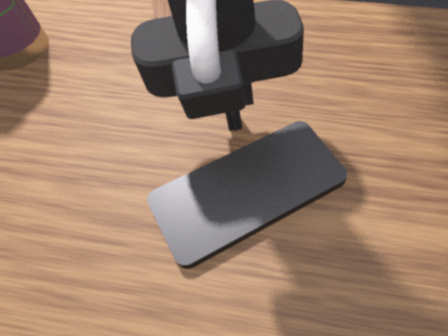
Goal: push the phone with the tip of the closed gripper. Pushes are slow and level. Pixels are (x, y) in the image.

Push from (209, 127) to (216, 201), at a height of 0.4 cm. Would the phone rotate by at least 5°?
Yes
